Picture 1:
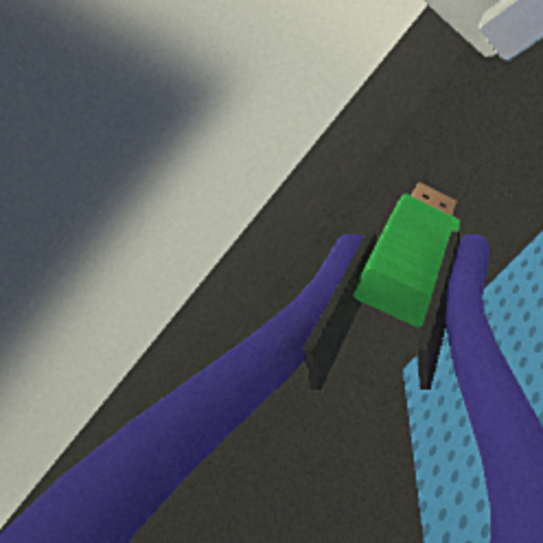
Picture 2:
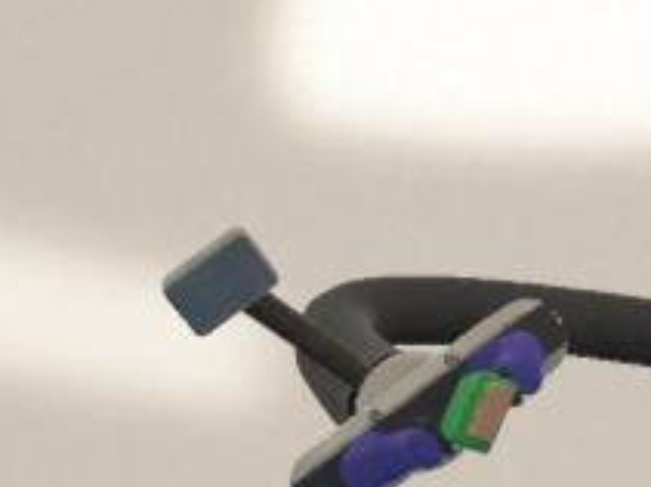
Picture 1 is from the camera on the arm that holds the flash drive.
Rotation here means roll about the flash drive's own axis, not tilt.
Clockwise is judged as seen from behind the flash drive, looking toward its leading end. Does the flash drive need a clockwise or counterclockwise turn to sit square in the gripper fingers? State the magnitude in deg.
30 degrees counterclockwise
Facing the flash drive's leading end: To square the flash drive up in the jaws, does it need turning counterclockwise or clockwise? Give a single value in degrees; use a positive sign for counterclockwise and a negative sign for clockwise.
-30
